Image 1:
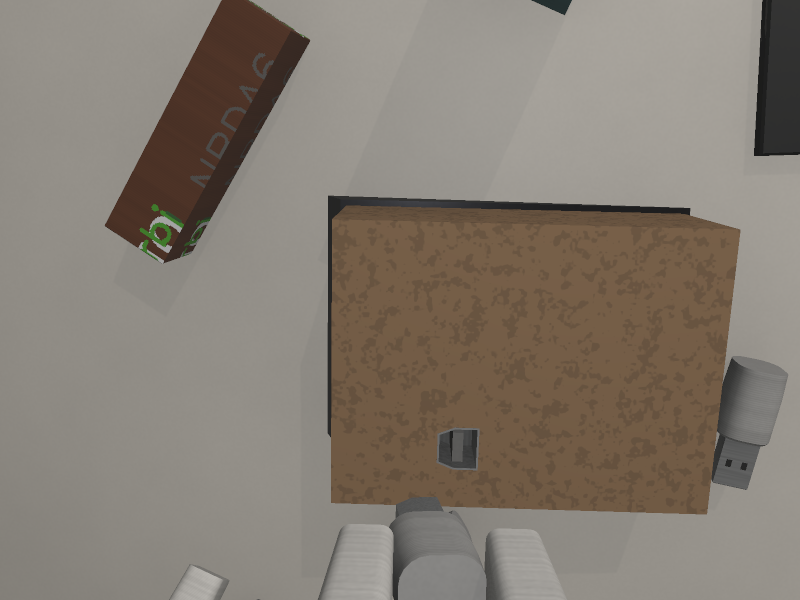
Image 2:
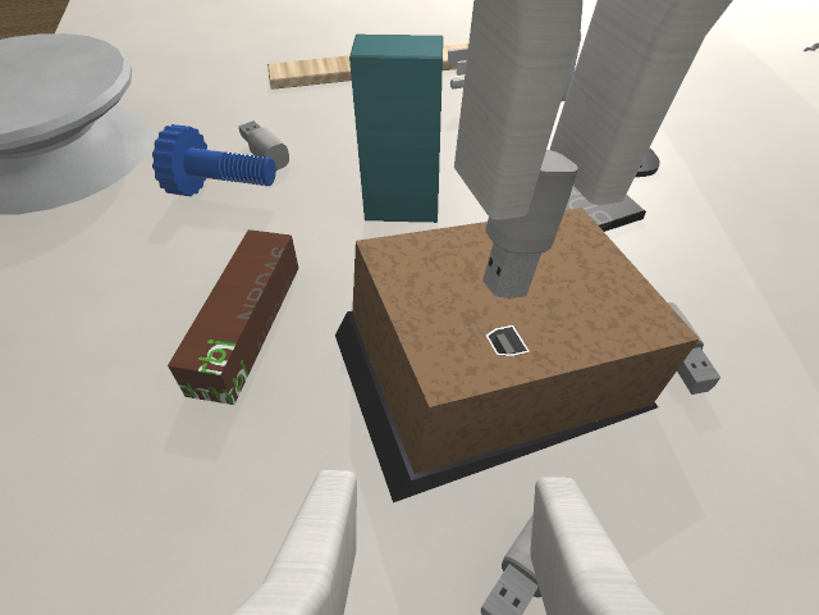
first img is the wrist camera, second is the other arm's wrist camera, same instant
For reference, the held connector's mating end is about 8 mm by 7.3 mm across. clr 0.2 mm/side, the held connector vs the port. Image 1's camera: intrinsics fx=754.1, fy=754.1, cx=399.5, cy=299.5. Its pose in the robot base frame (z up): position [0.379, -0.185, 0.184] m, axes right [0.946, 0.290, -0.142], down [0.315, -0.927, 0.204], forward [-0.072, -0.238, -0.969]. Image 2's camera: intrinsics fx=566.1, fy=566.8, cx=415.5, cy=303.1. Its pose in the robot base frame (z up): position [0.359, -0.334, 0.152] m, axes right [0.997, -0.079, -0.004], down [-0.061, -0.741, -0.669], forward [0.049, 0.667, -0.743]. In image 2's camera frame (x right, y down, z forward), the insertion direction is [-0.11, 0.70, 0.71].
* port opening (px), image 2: (506, 341)
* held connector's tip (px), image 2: (502, 287)
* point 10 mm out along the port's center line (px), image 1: (460, 469)

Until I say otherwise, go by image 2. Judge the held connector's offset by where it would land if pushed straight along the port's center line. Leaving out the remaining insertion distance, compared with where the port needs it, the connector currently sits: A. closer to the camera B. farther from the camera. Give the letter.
A

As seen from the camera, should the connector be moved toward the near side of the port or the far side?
far

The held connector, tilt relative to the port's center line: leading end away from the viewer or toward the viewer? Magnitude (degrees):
toward, 11 degrees

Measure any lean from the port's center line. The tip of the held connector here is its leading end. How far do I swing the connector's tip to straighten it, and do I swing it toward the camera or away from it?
11°, away from the camera
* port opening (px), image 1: (457, 448)
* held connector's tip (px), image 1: (415, 519)
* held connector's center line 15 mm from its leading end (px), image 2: (521, 226)
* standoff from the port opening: 24.1 mm
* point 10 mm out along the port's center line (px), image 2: (515, 314)

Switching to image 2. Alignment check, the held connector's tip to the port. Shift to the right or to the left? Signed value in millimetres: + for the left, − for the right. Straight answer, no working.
-4.6
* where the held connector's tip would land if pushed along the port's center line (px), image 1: (415, 461)
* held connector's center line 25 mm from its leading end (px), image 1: (437, 580)
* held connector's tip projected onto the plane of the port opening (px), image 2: (481, 357)
